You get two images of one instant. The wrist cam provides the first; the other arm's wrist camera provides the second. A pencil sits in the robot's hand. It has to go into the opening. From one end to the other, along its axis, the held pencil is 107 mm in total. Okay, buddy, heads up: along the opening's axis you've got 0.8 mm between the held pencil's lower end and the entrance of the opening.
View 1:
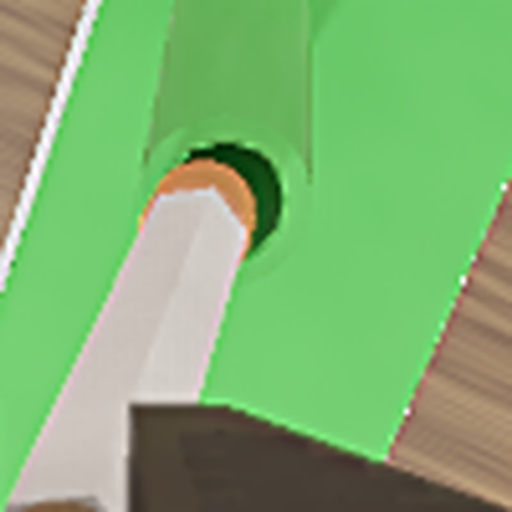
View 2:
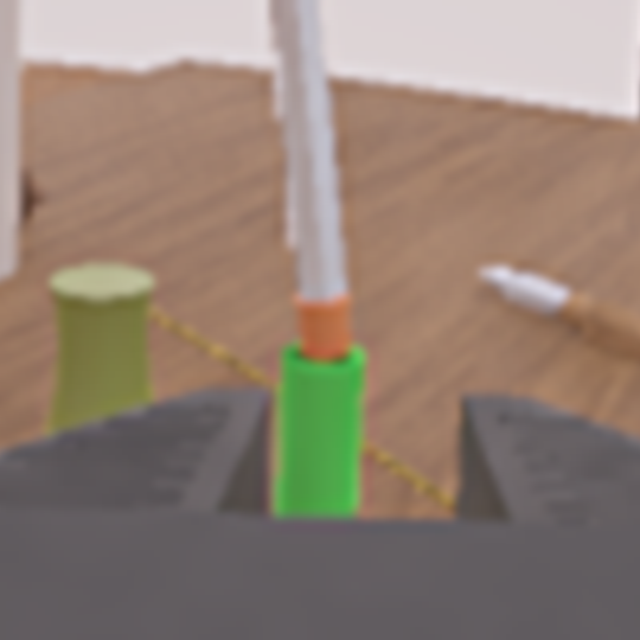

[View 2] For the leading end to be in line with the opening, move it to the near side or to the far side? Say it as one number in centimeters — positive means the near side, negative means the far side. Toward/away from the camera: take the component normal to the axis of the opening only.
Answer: -0.16

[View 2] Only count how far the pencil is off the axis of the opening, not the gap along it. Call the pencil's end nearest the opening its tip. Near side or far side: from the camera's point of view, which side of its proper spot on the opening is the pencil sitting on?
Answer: Near side

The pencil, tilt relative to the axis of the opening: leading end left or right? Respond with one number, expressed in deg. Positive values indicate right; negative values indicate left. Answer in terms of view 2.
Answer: 7

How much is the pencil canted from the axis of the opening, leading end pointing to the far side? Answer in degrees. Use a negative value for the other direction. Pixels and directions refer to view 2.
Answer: 3

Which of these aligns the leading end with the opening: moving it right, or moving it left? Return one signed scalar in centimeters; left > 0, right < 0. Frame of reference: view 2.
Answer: 0.05
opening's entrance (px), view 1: (223, 203)
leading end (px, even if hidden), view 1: (202, 212)
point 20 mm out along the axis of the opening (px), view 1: (215, 290)
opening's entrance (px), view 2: (323, 354)
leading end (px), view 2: (326, 353)
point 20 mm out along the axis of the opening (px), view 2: (328, 236)
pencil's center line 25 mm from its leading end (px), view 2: (313, 206)
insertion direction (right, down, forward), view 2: [-0.03, 0.87, 0.49]
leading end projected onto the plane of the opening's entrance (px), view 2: (326, 358)
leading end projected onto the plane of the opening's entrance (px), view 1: (202, 209)

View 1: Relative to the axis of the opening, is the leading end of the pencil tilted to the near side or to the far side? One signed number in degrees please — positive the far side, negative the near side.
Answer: 7

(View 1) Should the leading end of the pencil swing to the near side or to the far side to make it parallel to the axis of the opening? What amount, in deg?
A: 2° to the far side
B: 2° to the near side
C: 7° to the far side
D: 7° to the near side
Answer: D

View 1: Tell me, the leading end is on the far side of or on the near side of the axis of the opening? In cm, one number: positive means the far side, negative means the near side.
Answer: 0.06
